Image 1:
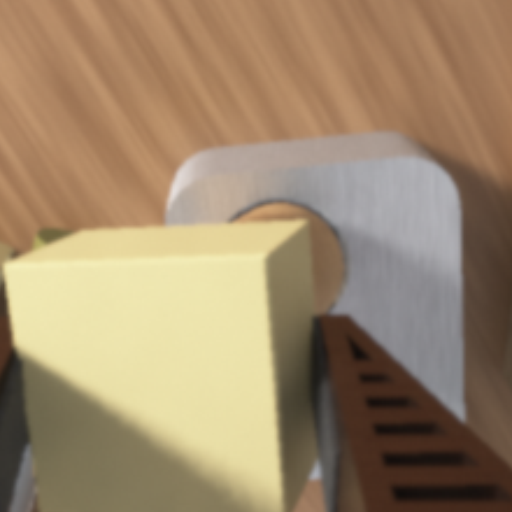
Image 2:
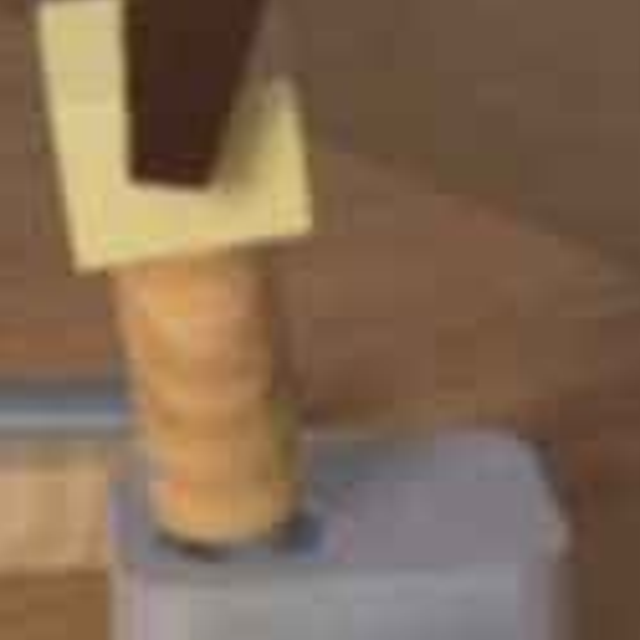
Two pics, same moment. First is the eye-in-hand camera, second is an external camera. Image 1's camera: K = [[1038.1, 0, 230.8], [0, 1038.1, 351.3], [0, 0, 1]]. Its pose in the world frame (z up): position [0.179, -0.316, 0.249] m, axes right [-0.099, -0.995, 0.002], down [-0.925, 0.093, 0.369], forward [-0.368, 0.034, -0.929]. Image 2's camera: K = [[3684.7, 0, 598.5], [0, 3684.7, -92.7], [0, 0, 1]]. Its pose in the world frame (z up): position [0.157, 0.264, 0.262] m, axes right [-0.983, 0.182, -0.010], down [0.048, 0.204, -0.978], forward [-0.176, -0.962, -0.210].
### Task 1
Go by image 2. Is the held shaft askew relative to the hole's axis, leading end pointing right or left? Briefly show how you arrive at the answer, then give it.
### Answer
Leading end at (230, 491)
50 mm back along its center line: (191, 239)
If it were straight, that would be at (220, 204)
The difference has a component of 29.6 px left
At about 6.18 px/mm, that's 29.6 / 6.18 = 4.8 mm
Its tail end leans asin(4.8 / 50) = 6° that way, so its leading end points right
Final answer: Right

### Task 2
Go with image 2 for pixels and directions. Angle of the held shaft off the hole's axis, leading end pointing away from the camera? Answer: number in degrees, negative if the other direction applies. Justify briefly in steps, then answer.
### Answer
If it were straight, the held shaft would be seen about 69° from end-on
It's seen about 54° from end-on
Its tail end leans 69 - 54 = 15° closer to the camera, so its leading end points farther from the camera
Final answer: 15

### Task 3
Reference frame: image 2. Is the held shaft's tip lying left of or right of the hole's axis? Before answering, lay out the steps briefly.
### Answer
Leading end at (230, 491), hole at (244, 529)
Gap along the axis ≈ 6.8 mm
Pushed straight in, it lands at (231, 529)
Its miss has a component of 13.3 px left
Scale that way ≈ 5.99 px/mm
Offset = 13.3 / 5.99 = 2.2 mm
Final answer: Left
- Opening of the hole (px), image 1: (279, 267)
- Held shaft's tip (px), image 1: (281, 266)
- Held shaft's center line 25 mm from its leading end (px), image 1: (254, 292)
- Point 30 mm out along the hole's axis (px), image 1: (287, 313)
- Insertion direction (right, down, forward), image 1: [0.00, -0.37, 0.93]
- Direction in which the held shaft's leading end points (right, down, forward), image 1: [0.26, -0.27, 0.93]
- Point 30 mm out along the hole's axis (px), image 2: (239, 359)
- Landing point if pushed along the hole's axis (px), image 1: (280, 257)
